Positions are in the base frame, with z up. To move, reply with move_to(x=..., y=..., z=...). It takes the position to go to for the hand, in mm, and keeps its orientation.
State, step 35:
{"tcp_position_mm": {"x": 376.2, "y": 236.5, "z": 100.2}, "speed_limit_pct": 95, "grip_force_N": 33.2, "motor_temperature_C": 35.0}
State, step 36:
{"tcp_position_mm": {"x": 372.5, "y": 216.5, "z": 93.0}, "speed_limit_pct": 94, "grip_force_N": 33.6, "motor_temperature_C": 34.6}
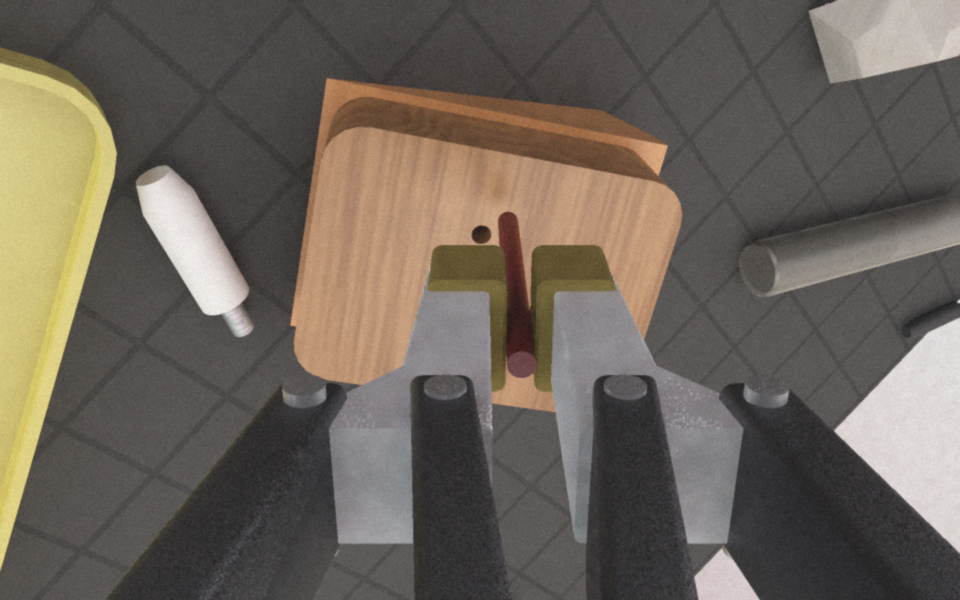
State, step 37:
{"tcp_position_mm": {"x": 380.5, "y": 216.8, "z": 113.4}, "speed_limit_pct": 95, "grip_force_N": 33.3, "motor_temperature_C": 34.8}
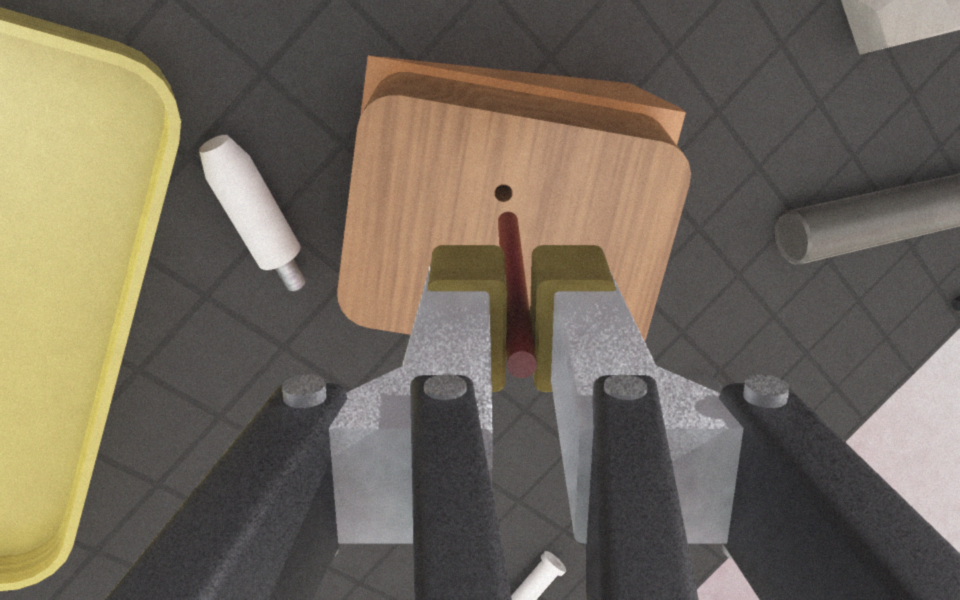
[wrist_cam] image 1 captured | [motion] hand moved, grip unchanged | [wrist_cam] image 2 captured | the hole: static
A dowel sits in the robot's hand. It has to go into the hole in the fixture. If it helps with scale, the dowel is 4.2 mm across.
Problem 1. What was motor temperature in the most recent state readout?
34.8 C

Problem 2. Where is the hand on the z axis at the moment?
113.4 mm
